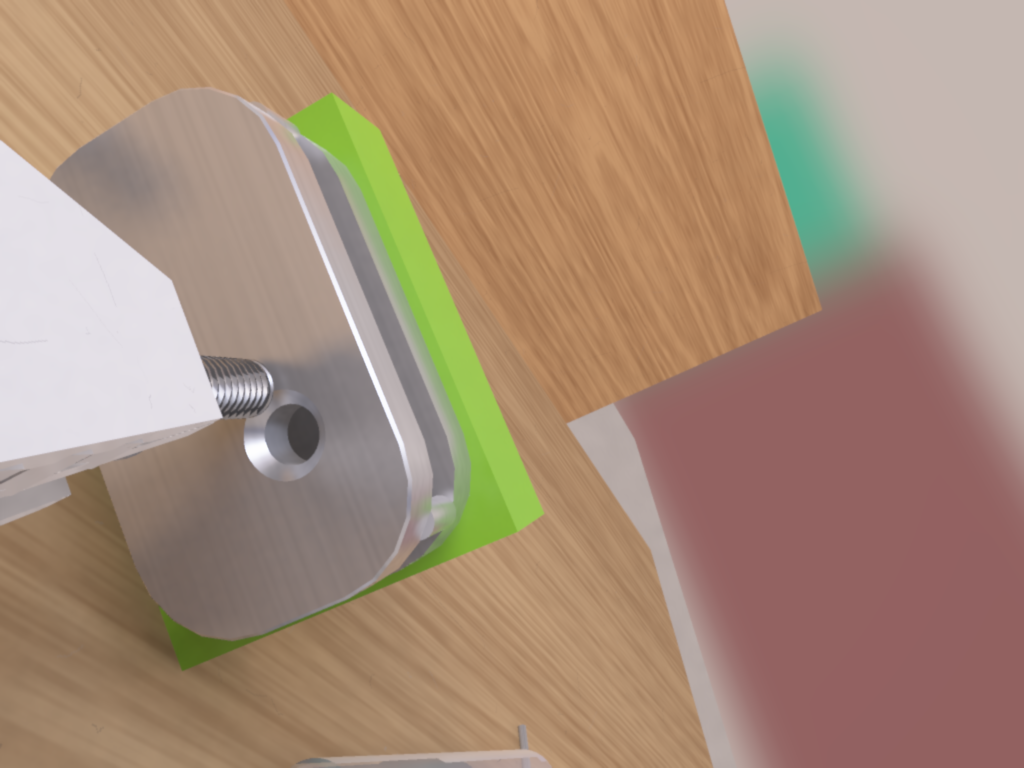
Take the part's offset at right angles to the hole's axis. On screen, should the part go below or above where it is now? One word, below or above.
below
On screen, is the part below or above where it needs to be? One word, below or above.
above
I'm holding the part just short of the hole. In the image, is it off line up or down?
up
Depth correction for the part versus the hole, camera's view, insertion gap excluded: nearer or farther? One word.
nearer
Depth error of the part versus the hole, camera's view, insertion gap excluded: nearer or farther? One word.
farther
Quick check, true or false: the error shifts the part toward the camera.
False
